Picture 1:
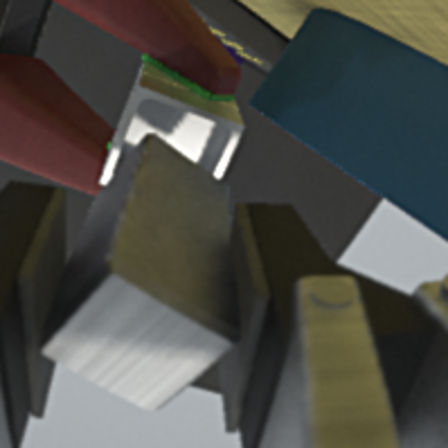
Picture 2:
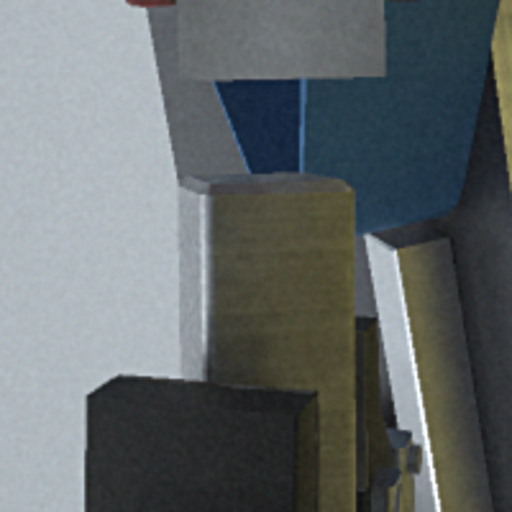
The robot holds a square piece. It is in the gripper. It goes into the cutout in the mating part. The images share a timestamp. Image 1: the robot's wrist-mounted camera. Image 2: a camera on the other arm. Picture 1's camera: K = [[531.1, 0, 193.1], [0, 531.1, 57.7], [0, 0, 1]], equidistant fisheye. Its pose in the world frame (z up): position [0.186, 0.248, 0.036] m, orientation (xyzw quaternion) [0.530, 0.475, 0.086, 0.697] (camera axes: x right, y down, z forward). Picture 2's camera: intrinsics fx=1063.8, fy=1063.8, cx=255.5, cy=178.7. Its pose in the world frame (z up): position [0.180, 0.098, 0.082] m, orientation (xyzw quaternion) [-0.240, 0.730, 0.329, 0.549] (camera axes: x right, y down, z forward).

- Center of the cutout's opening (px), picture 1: (170,155)
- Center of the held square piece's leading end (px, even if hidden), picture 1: (161,192)
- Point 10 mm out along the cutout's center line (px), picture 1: (170,176)
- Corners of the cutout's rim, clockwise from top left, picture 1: (142,94), (234,130), (197,210), (108,179)
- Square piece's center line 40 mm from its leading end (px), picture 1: (134,341)
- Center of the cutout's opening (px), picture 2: (281,75)
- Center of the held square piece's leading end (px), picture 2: (262,177)
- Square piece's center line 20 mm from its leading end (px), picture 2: (263,341)
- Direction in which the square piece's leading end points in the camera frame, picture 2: [-0.01, -1.00, -0.07]
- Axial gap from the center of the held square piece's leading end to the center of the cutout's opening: 12.2 mm
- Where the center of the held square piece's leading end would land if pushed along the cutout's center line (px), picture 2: (259,76)
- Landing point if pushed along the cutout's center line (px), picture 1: (162,165)

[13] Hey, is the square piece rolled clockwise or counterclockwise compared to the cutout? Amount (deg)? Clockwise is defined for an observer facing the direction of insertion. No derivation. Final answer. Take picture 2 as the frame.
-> Clockwise, 14.8°

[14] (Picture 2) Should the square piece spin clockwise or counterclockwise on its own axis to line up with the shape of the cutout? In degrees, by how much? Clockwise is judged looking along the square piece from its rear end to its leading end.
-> Counterclockwise, 14.8°

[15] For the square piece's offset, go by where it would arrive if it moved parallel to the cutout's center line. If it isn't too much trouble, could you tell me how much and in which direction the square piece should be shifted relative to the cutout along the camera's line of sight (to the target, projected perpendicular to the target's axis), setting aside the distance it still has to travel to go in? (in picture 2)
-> 0.7 mm away from the camera

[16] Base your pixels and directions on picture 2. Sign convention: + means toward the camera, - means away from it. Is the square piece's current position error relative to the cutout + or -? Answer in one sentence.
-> The error is +.

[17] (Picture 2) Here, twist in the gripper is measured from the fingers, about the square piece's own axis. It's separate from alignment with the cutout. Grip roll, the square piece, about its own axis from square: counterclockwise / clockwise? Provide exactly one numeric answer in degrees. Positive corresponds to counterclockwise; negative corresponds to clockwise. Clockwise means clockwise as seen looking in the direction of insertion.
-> -31.4

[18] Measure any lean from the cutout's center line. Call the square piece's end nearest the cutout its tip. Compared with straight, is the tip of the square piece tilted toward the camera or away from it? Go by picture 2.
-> The tip is tilted 3.4° away from the camera.

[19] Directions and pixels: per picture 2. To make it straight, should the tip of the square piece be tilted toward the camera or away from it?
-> The tip should be tilted 3.4° toward the camera.
